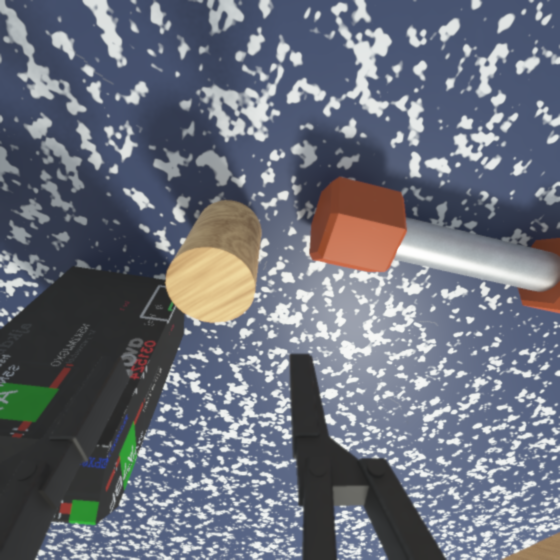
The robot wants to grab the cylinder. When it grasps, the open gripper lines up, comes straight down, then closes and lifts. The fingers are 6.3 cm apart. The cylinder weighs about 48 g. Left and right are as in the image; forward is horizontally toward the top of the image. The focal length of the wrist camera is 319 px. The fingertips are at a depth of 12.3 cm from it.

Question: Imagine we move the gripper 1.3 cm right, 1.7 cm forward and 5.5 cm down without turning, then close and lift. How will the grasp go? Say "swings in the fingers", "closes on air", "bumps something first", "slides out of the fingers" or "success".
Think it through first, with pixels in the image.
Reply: Open fingertips: (187, 261) and (310, 260)
Their height above the table: 4.2 cm
Way in: a finger hits the cylinder at (175, 296).
Answer: bumps something first

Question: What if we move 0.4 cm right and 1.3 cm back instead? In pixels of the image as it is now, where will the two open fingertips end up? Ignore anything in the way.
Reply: (144, 389) and (298, 387)

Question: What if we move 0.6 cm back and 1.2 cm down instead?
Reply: (140, 356) and (288, 354)
